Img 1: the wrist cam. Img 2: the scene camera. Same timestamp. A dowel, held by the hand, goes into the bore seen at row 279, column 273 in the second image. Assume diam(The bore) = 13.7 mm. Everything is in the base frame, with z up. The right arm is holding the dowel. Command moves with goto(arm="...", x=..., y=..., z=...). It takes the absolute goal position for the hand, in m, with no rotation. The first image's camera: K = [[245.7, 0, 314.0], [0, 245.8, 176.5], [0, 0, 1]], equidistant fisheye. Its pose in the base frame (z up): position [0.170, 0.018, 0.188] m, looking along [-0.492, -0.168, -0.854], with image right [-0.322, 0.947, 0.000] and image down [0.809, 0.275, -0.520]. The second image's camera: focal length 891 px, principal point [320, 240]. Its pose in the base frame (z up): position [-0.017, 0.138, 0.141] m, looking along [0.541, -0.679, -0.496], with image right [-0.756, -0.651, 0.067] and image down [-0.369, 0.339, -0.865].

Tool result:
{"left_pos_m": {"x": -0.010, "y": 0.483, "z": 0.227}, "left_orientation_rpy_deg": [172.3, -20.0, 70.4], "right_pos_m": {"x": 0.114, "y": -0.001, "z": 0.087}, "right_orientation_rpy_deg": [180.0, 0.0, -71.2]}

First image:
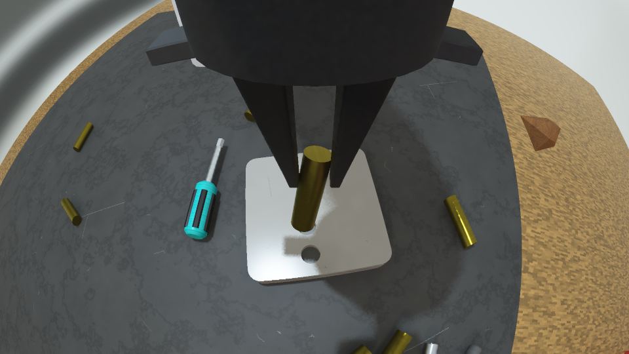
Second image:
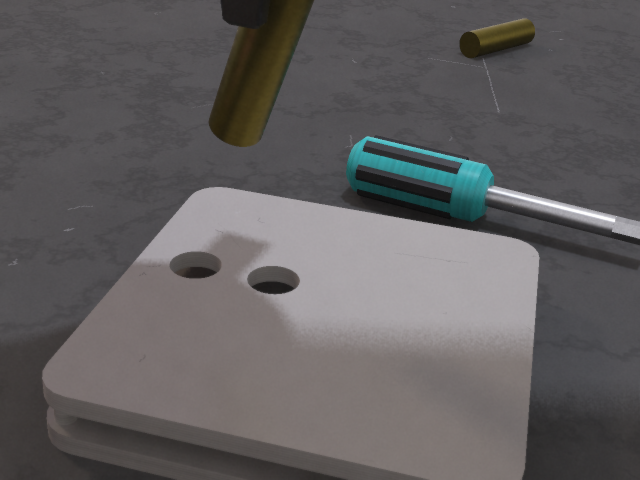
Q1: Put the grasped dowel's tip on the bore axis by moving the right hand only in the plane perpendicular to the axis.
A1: goto(arm="right", x=0.102, y=-0.004, z=0.087)
